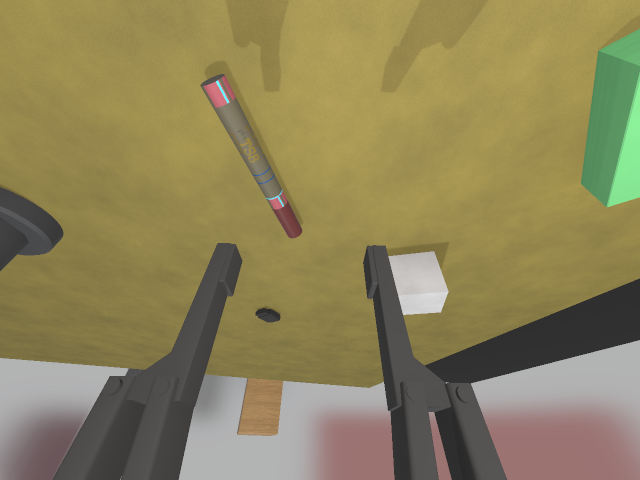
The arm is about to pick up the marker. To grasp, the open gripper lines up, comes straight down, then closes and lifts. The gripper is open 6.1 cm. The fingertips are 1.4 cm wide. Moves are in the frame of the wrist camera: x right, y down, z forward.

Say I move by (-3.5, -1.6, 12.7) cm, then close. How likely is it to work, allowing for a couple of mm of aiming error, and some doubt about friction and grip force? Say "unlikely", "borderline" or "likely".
borderline
